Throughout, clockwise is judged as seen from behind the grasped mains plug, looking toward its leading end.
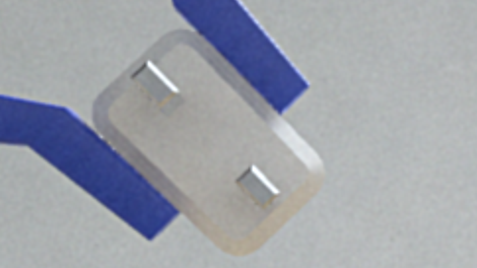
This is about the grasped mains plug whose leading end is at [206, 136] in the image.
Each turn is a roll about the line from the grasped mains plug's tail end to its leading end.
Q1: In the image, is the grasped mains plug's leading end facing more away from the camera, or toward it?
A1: Toward
